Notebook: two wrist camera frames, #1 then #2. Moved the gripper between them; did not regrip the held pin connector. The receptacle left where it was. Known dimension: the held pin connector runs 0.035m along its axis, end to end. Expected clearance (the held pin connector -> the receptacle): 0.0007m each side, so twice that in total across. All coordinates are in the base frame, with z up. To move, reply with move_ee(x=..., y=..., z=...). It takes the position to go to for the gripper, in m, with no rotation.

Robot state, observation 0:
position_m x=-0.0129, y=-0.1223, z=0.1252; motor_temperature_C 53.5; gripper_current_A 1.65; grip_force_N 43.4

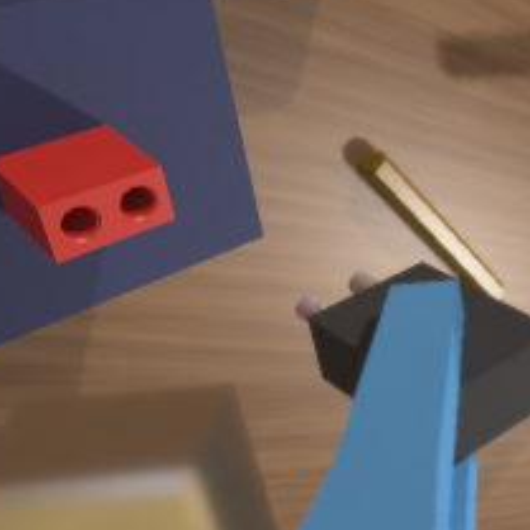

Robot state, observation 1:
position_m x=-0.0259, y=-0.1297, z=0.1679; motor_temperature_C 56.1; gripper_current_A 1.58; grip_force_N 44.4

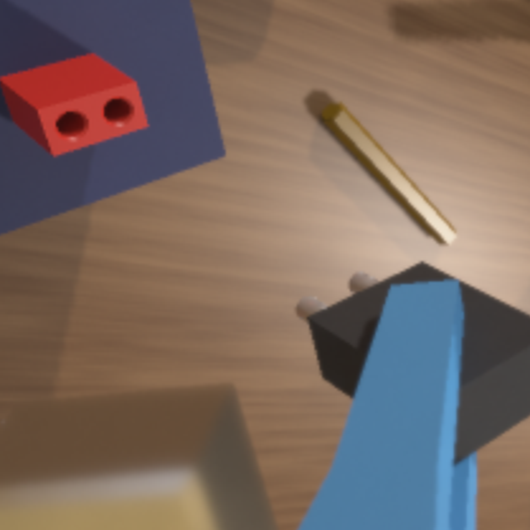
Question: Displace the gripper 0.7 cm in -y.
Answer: move_ee(x=-0.0259, y=-0.1367, z=0.1679)
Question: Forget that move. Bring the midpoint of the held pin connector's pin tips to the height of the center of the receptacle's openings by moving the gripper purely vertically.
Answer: move_ee(x=-0.0259, y=-0.1297, z=0.0935)
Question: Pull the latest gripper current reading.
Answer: 1.58 A
